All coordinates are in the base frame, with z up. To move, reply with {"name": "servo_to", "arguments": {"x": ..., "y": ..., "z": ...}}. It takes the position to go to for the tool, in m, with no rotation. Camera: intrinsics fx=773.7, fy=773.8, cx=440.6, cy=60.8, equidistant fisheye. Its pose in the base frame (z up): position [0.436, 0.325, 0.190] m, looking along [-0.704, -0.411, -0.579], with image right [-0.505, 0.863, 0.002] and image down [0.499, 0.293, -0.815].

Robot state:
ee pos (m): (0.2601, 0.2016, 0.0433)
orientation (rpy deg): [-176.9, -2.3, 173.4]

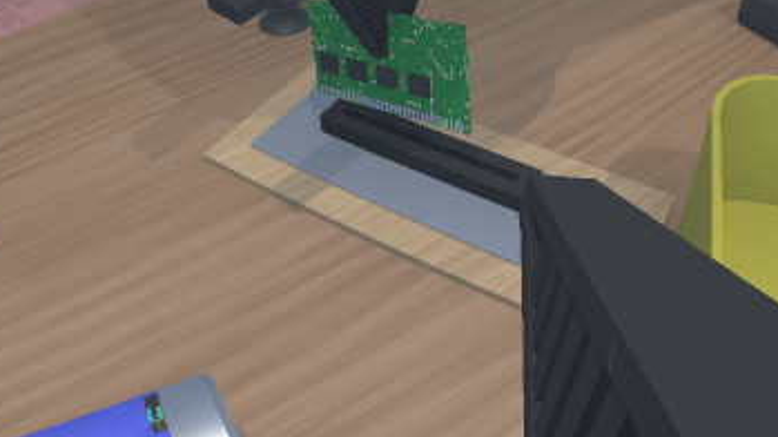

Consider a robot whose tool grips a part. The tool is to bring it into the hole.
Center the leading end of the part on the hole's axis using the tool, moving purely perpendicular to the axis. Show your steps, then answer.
Now at (0.2601, 0.2016, 0.0433)
Move by (-0.0004, 0.0146, 0.0000)
x: 0.2601 - 0.0004 = 0.2597
y: 0.2016 + 0.0146 = 0.2162
z: 0.0433 + 0.0000 = 0.0433
So: {"name": "servo_to", "arguments": {"x": 0.2597, "y": 0.2162, "z": 0.0433}}
